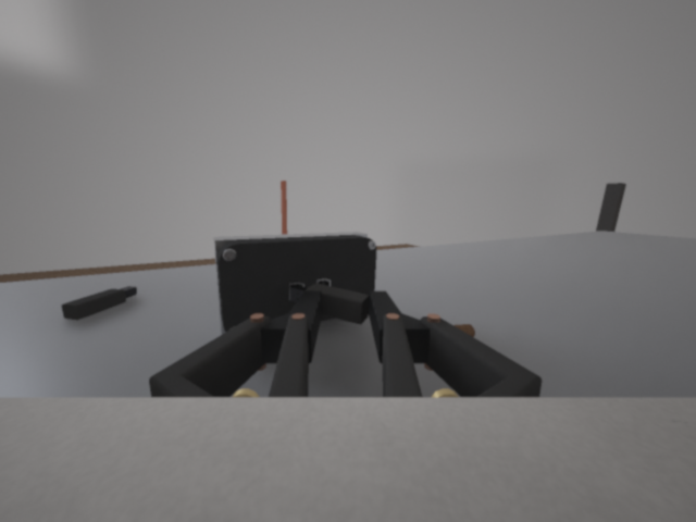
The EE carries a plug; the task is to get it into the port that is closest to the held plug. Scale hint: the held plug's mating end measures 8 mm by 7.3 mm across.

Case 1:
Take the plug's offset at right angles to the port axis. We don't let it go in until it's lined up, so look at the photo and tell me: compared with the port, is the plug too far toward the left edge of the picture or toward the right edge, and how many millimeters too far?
Toward the left edge, 4.1 mm
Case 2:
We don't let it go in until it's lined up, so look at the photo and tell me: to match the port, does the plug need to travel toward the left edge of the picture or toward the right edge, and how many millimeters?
Toward the right edge, 4.1 mm
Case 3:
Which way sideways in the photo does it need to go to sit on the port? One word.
right
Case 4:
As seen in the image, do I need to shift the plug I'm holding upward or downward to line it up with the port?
downward
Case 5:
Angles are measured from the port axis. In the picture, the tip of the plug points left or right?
left
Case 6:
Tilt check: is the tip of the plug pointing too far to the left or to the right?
left
